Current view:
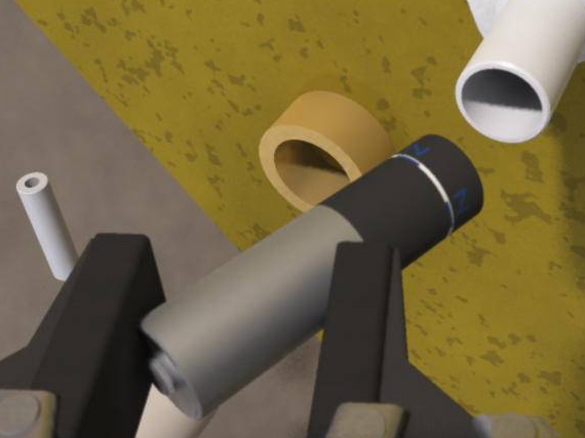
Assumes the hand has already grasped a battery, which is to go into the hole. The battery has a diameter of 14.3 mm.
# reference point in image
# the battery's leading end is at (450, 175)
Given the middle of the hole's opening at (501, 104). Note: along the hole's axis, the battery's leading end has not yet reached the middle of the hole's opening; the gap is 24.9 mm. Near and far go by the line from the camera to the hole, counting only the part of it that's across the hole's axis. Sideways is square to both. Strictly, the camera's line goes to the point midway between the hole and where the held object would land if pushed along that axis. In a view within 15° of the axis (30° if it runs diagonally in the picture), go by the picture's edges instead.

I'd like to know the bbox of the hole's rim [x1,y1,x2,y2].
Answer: [461, 68, 542, 138]

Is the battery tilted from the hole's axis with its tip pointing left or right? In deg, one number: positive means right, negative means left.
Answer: 21

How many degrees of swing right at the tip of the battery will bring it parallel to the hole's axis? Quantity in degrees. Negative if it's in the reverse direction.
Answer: -21

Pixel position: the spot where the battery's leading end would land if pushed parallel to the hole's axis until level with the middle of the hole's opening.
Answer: (503, 82)

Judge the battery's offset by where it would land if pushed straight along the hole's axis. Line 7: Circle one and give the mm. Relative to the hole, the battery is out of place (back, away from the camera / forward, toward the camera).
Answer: Forward, toward the camera, 4 mm

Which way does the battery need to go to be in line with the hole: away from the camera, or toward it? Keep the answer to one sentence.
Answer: It needs to go away from the camera.

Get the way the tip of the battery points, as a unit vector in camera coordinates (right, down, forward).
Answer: [0.70, -0.47, 0.54]

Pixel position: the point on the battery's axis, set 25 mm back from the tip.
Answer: (322, 263)
